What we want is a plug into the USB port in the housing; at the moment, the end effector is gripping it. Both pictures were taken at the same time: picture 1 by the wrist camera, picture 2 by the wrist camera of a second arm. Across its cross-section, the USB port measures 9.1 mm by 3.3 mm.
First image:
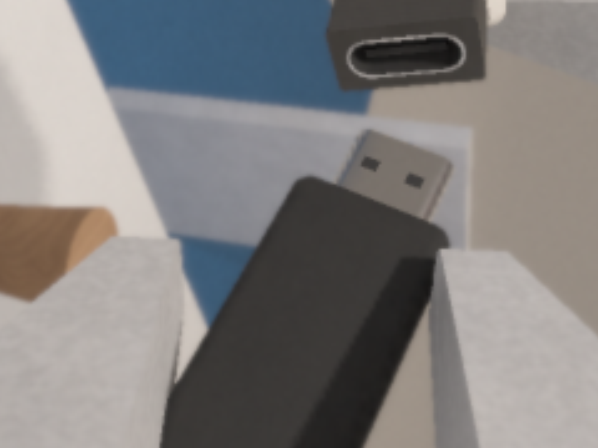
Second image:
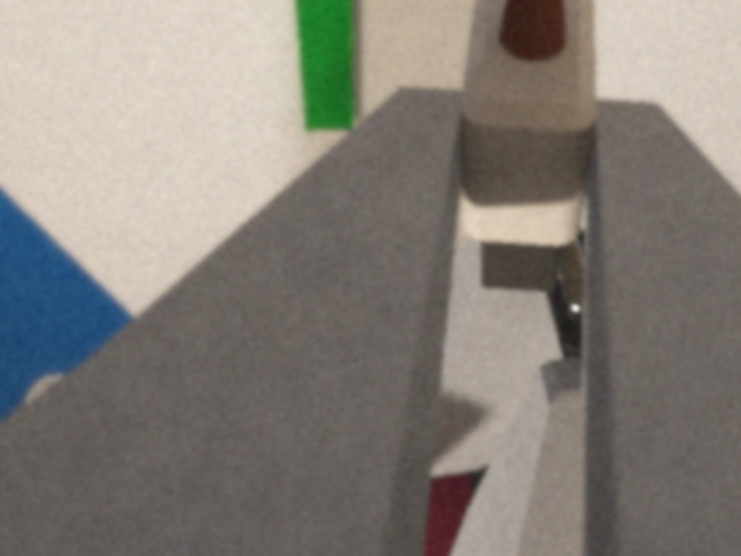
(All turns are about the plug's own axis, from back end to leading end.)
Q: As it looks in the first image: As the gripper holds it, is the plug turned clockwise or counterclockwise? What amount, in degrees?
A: 1° counterclockwise
